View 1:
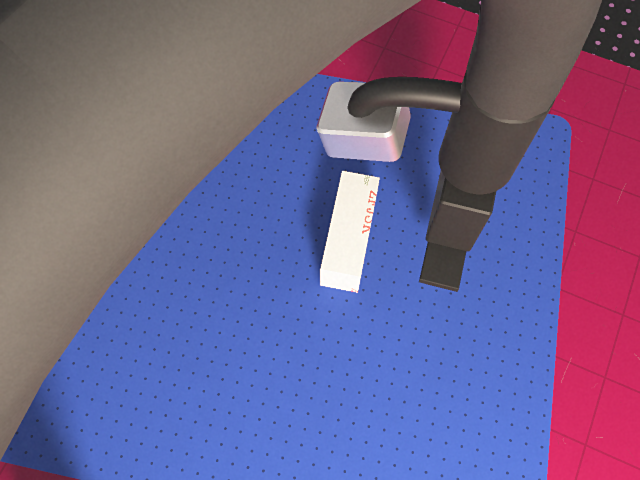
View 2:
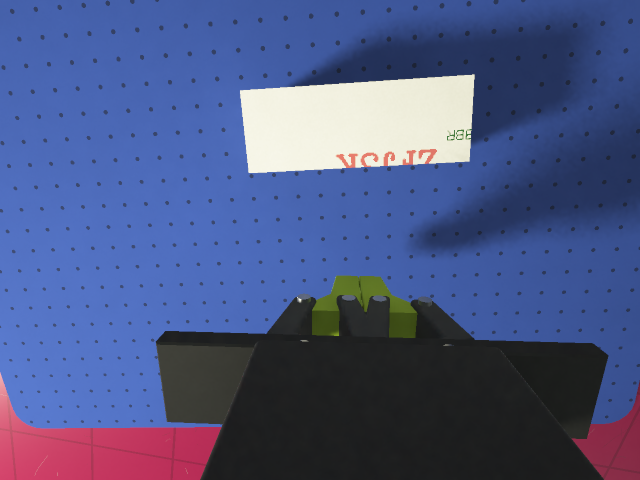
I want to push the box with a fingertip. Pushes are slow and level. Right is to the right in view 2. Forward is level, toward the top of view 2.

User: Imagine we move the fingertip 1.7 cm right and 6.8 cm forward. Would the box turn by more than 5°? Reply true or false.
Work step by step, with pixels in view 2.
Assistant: The push goes from (358, 287) to (409, 117).
In view 2, it goes mostly up.
The center of mass is at (353, 128).
The push's line passes right of the center of mass.
Pushing up, right of the center of mass, turns it counterclockwise.
Answer: true
